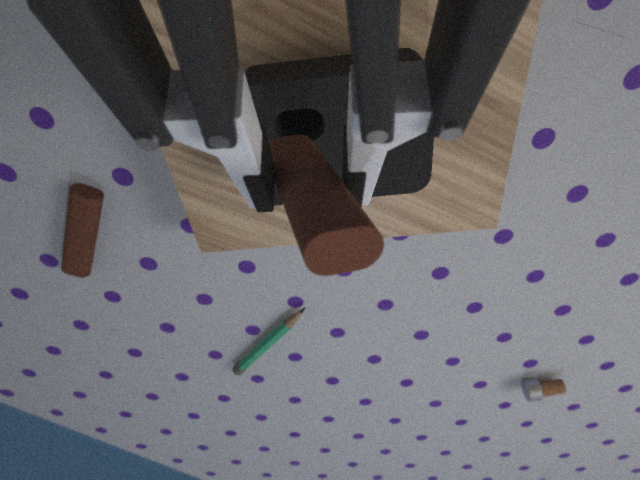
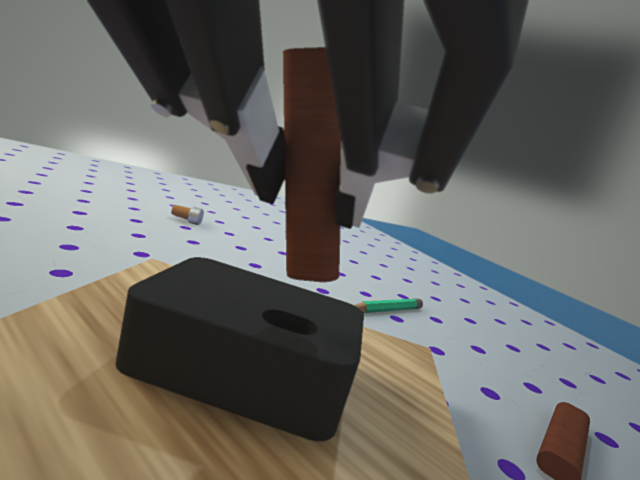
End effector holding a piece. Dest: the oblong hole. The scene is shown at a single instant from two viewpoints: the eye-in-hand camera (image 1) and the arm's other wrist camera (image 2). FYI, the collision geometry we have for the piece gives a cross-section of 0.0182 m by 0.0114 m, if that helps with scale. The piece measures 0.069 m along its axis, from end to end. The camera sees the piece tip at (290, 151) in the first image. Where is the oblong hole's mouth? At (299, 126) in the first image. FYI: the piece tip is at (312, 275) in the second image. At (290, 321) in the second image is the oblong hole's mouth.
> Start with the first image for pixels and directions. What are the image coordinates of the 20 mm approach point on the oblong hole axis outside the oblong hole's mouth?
(297, 148)
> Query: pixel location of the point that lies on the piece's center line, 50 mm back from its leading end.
(323, 213)
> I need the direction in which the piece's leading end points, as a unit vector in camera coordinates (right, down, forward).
[-0.23, -0.50, 0.83]
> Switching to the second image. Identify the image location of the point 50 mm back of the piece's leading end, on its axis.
(313, 120)
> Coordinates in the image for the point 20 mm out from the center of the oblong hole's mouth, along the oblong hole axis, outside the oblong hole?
(305, 268)
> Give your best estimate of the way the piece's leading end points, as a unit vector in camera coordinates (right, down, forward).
[-0.01, 0.96, 0.28]
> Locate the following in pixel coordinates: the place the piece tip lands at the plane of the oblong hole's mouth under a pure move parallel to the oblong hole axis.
(299, 322)
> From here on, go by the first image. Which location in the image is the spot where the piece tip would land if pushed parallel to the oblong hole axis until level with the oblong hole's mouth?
(293, 131)
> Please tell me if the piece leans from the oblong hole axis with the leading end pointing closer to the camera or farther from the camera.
farther
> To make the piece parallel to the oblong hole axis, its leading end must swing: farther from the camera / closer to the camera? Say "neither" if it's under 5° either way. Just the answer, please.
closer
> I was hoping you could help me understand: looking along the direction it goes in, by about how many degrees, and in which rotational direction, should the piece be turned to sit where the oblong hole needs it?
4° counterclockwise
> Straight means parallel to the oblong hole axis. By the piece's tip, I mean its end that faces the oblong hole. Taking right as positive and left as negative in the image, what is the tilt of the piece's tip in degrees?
-12°
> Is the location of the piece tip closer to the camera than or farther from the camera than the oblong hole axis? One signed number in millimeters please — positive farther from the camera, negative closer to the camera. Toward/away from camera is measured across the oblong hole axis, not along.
+3
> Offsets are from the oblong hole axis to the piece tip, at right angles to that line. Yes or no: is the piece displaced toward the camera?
No
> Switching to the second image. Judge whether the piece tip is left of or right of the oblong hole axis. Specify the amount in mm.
right, 3 mm
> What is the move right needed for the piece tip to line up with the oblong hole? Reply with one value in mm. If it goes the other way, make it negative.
-3
